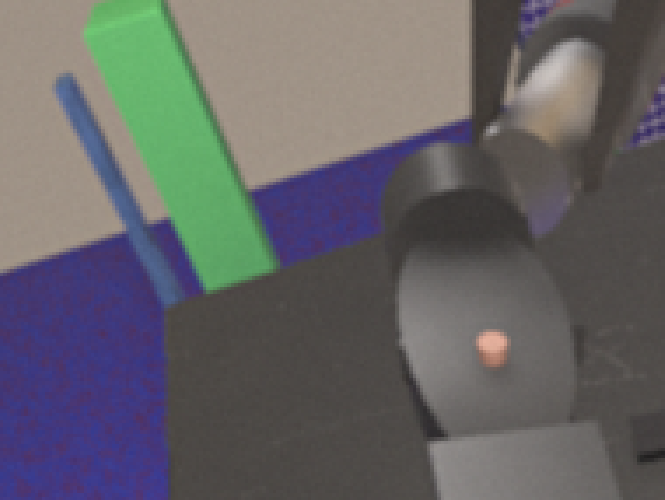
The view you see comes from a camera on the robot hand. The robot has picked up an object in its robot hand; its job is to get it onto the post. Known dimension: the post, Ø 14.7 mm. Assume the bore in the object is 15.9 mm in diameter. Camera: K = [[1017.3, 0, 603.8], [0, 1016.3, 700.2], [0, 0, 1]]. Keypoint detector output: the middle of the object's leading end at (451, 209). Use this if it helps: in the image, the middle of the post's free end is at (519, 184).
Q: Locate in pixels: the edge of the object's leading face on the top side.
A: (445, 141)

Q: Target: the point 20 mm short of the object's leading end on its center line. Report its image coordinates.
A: (476, 309)

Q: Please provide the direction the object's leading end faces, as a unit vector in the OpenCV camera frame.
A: [-0.23, -0.86, 0.46]

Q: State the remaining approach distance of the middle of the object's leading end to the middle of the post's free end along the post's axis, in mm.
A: 10.4 mm

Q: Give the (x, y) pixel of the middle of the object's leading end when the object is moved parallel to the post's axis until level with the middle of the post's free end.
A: (473, 179)

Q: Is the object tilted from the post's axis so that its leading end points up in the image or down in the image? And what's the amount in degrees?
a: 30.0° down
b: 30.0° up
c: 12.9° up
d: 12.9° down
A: c

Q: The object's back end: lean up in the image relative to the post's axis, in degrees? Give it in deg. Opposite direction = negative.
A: -12.9

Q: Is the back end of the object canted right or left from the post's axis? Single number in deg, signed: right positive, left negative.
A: 24.7

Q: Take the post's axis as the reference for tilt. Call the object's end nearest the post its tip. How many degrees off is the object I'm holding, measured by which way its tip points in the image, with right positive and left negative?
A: -24.7°

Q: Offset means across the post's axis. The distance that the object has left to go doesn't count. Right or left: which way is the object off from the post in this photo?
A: It's off to the left.

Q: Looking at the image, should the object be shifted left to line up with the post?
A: No
